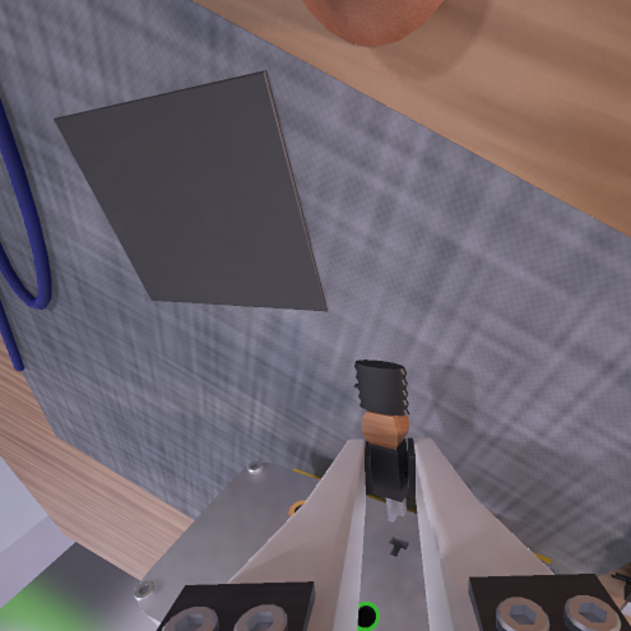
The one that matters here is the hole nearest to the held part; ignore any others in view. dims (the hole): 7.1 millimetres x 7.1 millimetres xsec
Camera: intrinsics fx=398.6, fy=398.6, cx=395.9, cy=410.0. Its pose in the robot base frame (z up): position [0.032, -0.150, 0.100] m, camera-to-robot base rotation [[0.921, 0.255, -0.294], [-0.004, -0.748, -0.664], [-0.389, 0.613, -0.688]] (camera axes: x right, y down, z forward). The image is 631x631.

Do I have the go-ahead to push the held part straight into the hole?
No. Swing the held part's rear end 4° to the right and 11° toward the viewer, pivoting on its tip. Turn it 3° anticlockwise, as seen from its rear end. Move the held part 1 mm to the right and 2 mm toward the viewer. Then push it straight in.
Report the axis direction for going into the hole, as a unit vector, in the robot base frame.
[0.00, -1.00, 0.00]
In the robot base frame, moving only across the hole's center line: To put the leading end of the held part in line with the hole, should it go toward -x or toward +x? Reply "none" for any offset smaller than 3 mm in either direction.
none
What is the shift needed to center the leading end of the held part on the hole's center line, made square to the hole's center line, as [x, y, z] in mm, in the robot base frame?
[1.5, 0.0, 2.0]
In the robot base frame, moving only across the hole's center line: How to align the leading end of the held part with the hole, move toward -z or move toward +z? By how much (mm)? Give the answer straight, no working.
+z, 2 mm
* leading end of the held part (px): (394, 515)
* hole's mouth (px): (397, 547)
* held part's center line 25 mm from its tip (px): (389, 459)
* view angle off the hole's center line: 29°
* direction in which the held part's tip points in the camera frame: [0.07, 0.86, 0.51]
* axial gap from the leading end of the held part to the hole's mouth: 17 mm
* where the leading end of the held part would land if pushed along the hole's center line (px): (395, 541)
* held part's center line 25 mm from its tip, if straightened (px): (394, 469)
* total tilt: 11°
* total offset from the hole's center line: 2 mm
